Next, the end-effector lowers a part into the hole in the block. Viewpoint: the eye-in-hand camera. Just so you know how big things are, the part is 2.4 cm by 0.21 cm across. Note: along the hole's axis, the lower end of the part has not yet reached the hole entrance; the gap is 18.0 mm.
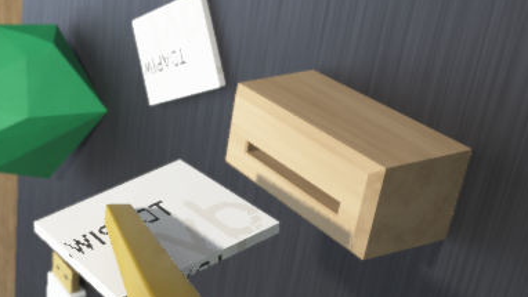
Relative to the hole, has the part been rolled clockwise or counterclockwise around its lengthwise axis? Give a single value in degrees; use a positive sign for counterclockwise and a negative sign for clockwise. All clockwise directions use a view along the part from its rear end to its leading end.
0

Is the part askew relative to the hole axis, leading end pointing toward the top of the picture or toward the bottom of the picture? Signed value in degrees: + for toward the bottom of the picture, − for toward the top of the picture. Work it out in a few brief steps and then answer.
Leading end at (227, 193)
30 mm back along its center line: (83, 258)
If it were straight, that would be at (72, 226)
The difference has a component of 33.3 px toward the bottom of the picture
At about 6.16 px/mm, that's 33.3 / 6.16 = 5.4 mm
Its rear end leans asin(5.4 / 30) = 10° that way, so its leading end points toward the top of the picture
Final answer: -10

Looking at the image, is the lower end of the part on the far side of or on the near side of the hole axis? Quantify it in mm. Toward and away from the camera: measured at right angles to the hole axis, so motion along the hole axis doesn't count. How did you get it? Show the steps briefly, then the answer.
Leading end at (227, 193), hole at (288, 176)
Gap along the axis ≈ 18.0 mm
Pushed straight in, it lands at (311, 175)
Its miss has a component of 22.3 px to the near side
Scale that way ≈ 3.72 px/mm
Offset = 22.3 / 3.72 = 6.0 mm
Final answer: Near side, 6.0 mm
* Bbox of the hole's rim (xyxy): [245, 141, 338, 215]
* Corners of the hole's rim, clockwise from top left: (247, 141), (338, 202), (335, 215), (245, 153)
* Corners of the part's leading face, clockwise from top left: (180, 159), (280, 222), (279, 232), (180, 168)
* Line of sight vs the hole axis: 52 degrees
